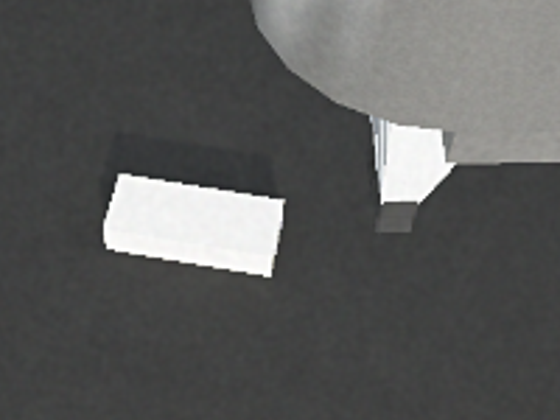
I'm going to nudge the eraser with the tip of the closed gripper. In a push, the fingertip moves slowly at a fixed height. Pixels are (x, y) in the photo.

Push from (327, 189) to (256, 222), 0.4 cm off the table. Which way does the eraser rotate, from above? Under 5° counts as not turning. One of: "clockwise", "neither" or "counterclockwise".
clockwise
